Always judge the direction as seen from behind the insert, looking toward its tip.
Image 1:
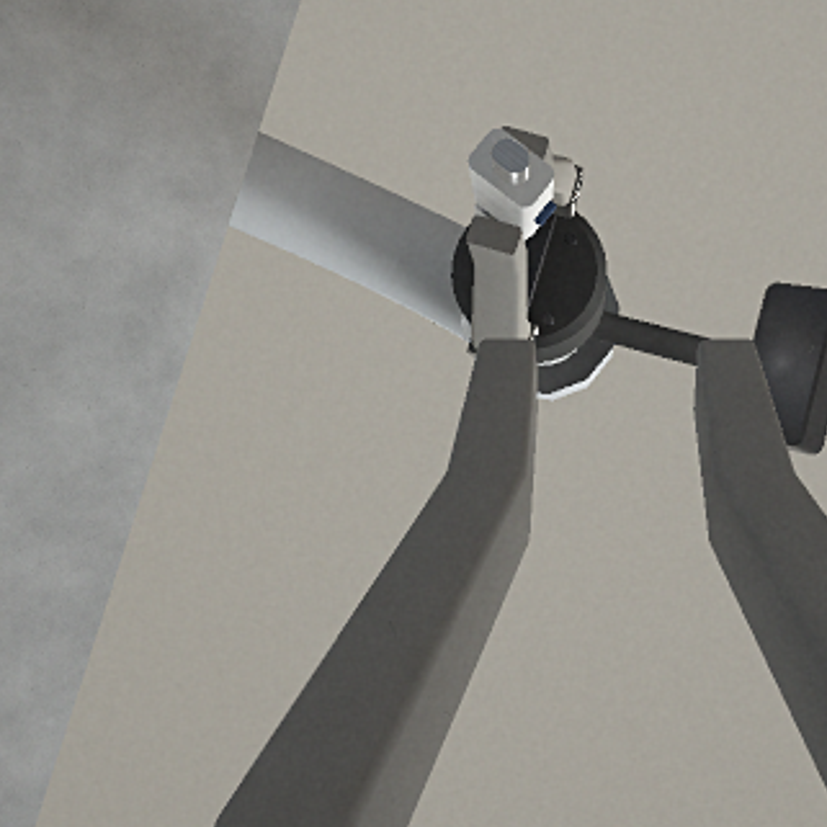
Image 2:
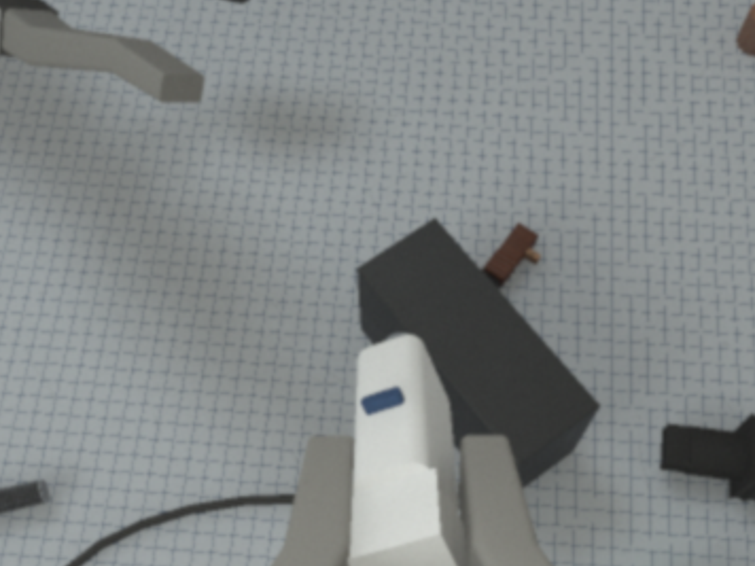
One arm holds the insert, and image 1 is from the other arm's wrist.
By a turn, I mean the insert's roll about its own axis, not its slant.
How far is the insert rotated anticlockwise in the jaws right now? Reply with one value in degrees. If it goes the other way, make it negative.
22
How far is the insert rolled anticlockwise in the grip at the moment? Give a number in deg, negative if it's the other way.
22
